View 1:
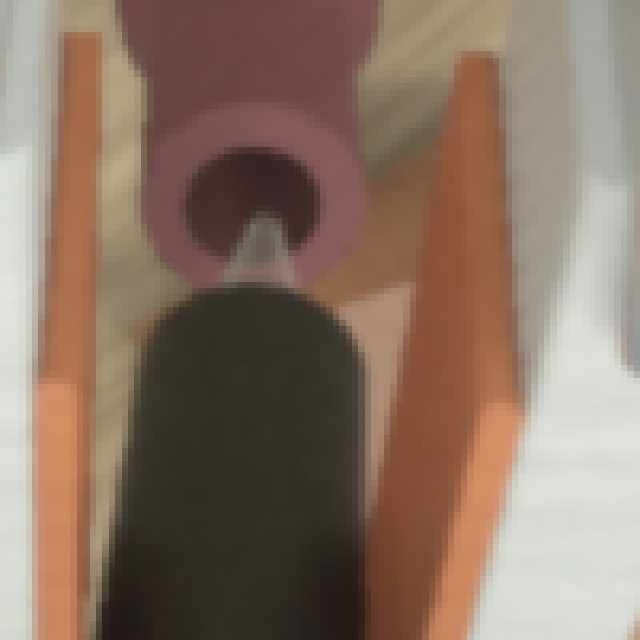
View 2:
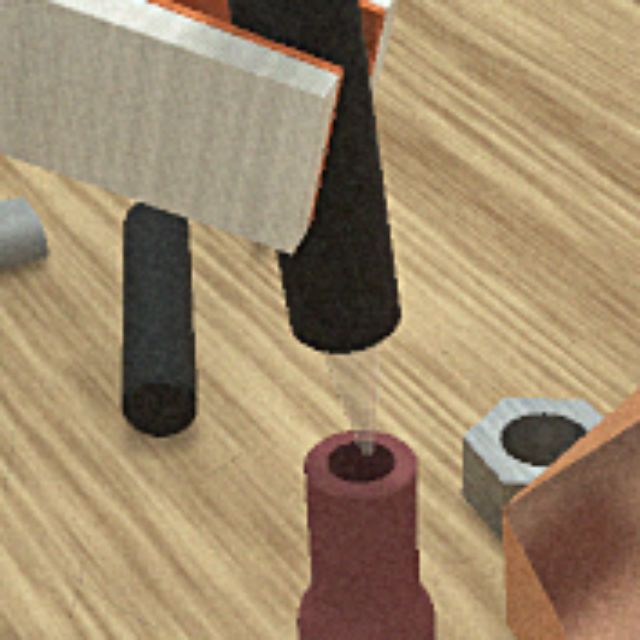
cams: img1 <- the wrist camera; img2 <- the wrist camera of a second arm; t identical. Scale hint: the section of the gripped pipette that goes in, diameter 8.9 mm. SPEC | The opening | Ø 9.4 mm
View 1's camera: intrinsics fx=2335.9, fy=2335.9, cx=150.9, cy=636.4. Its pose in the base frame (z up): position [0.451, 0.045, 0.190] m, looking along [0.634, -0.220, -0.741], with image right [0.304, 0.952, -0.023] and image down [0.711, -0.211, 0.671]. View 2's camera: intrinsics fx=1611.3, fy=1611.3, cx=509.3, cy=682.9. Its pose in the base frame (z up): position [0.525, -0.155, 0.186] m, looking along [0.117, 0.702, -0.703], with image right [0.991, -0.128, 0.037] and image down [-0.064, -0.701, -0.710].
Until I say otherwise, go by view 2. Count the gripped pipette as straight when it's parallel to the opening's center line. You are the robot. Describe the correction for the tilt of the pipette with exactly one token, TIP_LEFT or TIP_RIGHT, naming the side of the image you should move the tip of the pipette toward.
TIP_LEFT

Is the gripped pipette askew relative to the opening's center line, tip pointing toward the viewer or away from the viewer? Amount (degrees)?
1.7° away

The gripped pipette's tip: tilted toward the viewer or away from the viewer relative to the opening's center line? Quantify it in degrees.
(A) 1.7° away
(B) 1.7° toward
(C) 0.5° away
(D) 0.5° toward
A
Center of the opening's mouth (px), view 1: (252, 207)
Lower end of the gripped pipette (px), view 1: (265, 227)
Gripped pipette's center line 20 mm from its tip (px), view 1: (252, 377)
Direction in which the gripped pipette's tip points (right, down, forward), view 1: [0.08, -0.60, 0.80]
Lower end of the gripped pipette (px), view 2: (367, 450)
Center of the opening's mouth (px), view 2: (361, 461)
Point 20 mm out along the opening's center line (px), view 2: (356, 334)
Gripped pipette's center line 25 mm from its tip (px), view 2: (341, 292)
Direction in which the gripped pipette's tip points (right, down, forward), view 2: [0.06, 0.68, 0.73]
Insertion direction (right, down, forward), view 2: [-0.04, 0.71, 0.70]
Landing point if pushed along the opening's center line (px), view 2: (367, 458)
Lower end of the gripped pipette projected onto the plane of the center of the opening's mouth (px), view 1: (264, 216)
